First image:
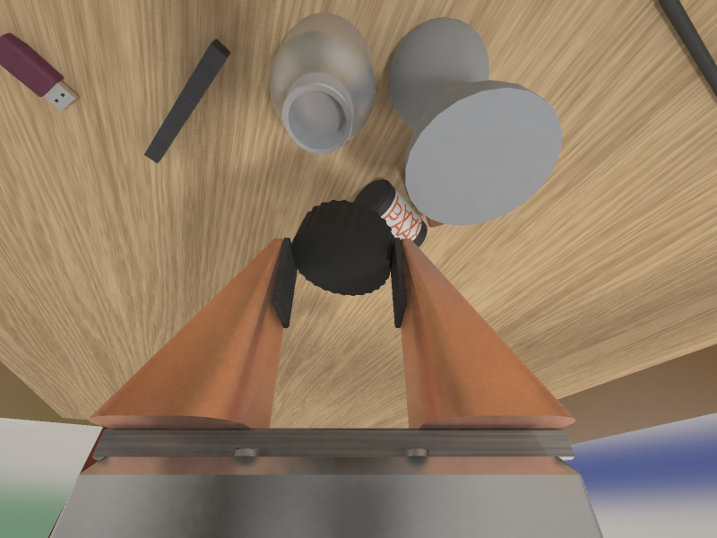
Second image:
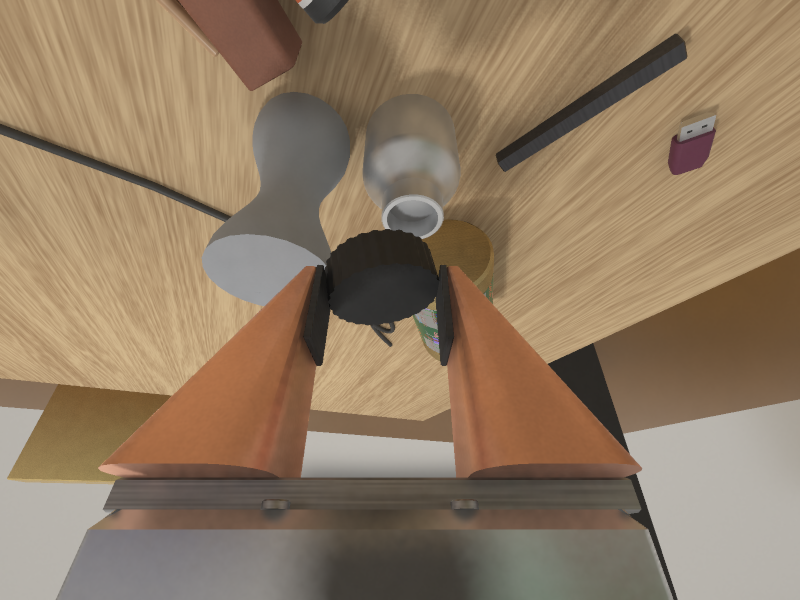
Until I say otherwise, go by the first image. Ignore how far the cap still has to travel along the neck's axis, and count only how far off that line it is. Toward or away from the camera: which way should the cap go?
Toward the camera
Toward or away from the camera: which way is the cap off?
Away from the camera
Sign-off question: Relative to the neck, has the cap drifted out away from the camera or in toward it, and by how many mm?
Out away from the camera, 20.6 mm
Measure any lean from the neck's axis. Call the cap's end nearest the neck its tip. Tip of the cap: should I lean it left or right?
Left.
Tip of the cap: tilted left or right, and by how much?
Right by 11°
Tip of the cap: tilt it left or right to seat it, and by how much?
Left by 11°
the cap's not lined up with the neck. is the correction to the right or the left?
to the left
